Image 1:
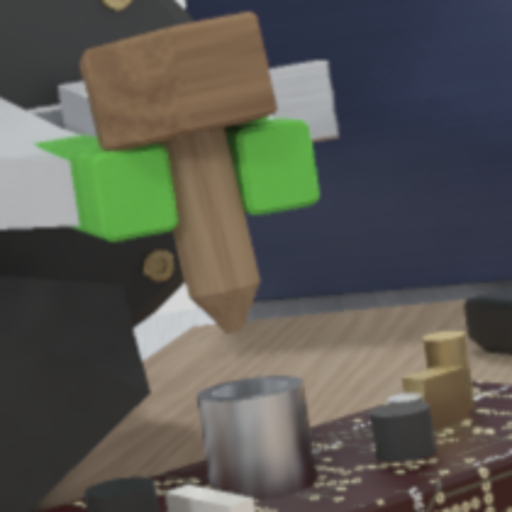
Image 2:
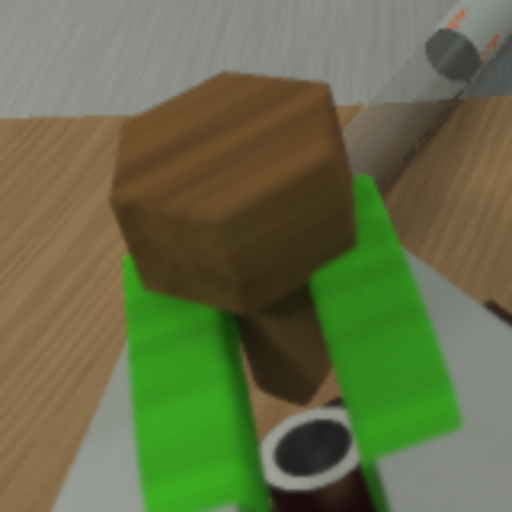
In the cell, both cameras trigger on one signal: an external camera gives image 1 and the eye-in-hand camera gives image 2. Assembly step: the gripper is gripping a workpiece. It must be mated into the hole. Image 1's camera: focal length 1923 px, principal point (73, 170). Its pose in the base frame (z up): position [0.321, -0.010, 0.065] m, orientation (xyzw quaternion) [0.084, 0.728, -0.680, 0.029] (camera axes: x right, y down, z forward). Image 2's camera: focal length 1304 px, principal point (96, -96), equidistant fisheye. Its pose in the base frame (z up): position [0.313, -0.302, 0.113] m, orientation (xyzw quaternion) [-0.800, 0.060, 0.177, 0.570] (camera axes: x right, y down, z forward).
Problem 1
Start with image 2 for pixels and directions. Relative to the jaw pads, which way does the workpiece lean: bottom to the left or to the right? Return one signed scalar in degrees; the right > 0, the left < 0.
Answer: -3
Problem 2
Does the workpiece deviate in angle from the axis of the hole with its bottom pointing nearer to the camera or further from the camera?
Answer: Further
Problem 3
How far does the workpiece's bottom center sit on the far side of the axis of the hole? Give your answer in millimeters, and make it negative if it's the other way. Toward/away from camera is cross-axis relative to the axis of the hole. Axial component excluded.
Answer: +0.1
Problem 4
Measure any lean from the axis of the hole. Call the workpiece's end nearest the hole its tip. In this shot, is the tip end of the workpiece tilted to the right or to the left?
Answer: It's tilted to the left.
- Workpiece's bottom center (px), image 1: (234, 331)
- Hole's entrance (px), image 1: (249, 388)
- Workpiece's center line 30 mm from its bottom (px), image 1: (168, 52)
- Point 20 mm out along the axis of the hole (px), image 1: (220, 200)
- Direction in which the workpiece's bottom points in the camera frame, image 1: [0.23, 0.97, -0.01]
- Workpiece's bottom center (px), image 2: (302, 399)
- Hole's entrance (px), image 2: (312, 447)
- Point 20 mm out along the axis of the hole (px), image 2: (252, 295)
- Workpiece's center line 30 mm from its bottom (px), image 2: (226, 155)
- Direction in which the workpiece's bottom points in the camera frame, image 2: [0.30, 0.88, 0.38]
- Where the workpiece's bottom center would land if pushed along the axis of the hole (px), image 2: (319, 443)
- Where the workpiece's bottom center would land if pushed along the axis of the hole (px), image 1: (243, 390)
